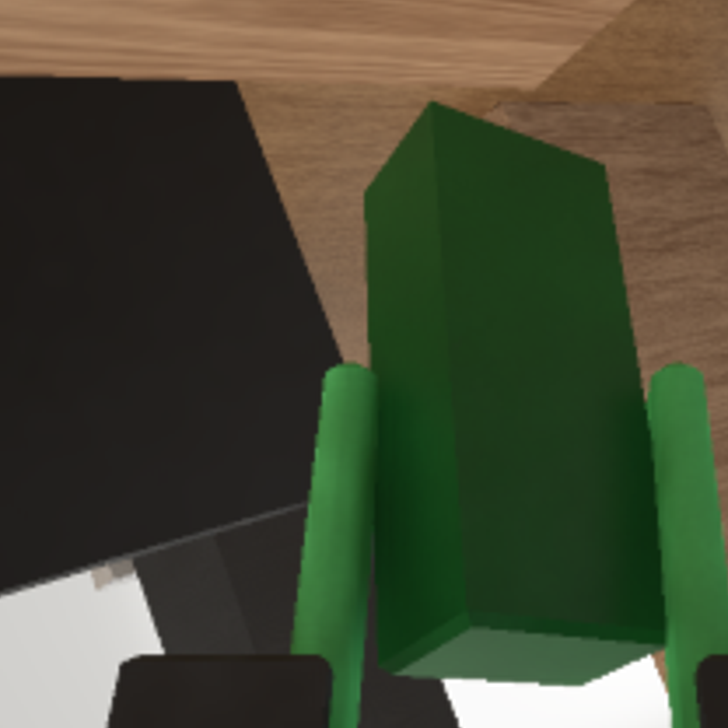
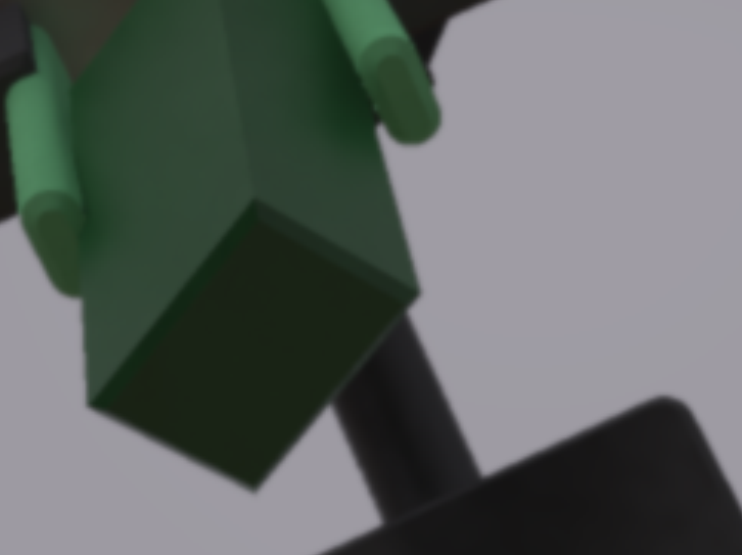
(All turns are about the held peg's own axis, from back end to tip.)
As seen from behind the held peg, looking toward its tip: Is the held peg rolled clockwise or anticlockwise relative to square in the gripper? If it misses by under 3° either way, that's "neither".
Clockwise
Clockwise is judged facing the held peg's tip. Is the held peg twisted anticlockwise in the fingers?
Yes
